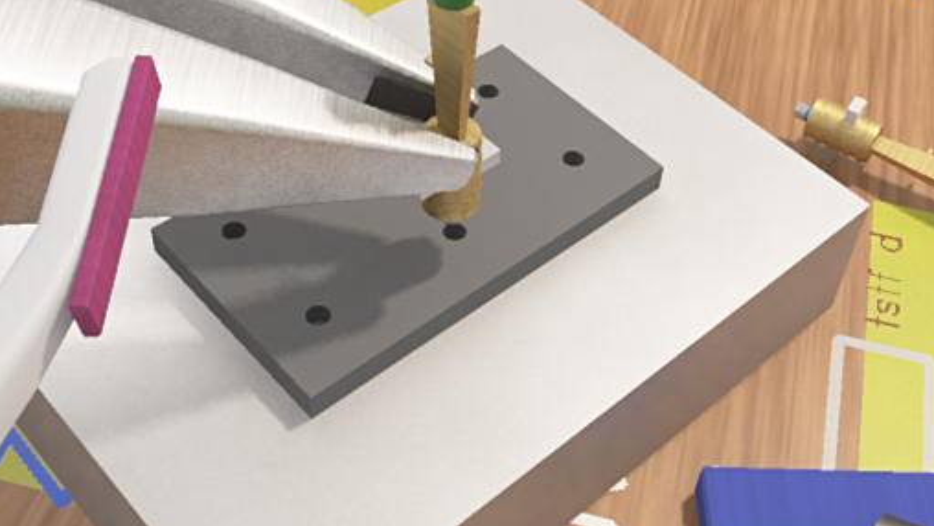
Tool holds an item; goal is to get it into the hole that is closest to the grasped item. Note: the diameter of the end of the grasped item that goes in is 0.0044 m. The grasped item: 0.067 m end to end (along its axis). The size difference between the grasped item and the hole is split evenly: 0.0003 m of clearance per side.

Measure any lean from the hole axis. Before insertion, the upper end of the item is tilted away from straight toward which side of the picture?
Left
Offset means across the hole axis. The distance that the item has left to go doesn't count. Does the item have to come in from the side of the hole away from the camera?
No
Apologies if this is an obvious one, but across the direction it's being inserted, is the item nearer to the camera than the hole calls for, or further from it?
nearer
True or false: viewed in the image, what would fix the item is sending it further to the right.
True
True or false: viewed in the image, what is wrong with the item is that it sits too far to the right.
False
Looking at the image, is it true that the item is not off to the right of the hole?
Yes
